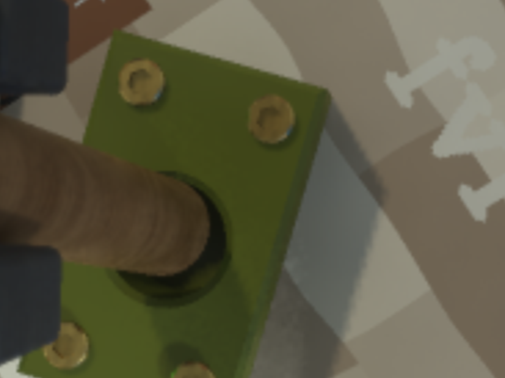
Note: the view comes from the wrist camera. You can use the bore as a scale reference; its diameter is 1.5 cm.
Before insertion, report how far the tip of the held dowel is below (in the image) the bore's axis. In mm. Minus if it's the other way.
-2
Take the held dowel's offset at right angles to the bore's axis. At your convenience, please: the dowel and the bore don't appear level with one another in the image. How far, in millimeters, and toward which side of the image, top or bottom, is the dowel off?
Toward the top, 2 mm
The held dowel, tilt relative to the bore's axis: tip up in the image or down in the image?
Down
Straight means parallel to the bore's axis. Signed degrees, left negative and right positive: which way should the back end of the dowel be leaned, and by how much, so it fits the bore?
+8°
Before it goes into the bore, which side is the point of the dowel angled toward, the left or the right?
It's angled toward the right.
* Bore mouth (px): (165, 239)
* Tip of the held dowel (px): (161, 226)
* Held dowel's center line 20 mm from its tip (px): (108, 212)
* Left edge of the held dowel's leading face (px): (115, 226)
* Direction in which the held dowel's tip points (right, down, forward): [0.28, 0.09, 0.95]
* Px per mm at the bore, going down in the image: 8.1
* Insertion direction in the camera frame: [0.14, -0.02, 0.99]
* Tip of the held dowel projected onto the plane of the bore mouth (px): (165, 225)
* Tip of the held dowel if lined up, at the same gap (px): (161, 240)
